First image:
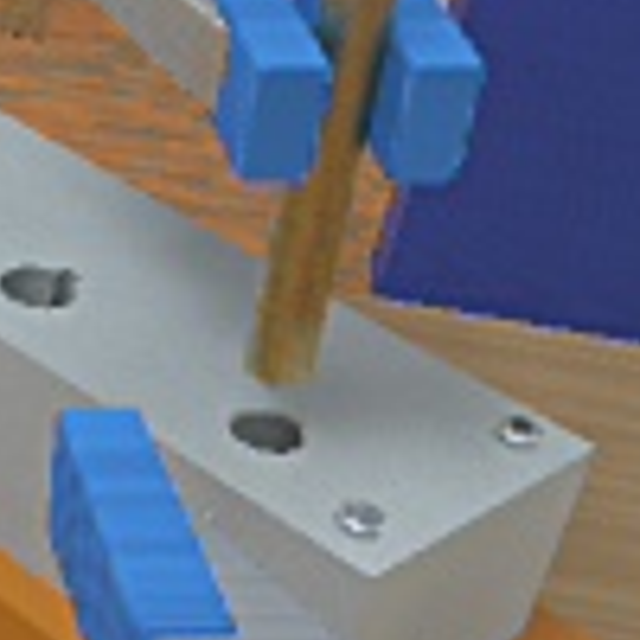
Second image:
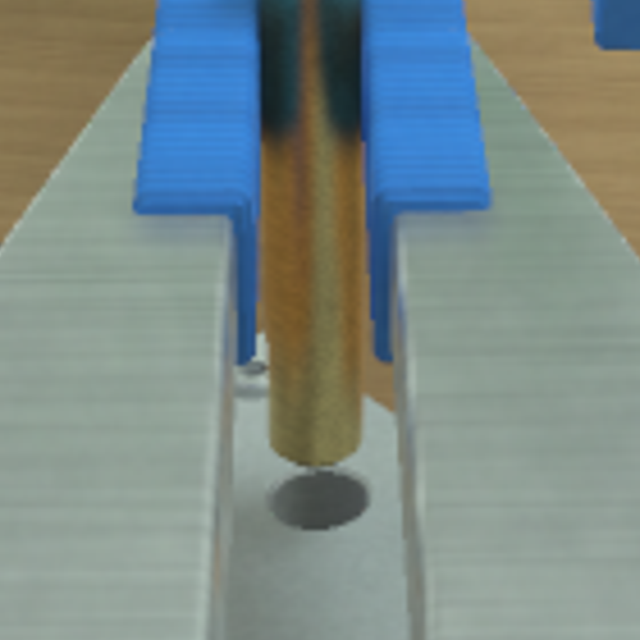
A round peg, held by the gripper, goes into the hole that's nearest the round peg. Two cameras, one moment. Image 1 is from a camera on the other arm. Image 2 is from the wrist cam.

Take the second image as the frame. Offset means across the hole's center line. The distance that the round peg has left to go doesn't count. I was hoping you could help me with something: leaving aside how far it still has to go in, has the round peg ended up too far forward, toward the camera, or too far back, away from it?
forward

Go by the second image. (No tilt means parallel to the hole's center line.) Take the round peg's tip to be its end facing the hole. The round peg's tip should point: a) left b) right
b

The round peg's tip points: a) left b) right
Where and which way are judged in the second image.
a

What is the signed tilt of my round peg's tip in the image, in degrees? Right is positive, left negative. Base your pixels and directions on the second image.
-3°
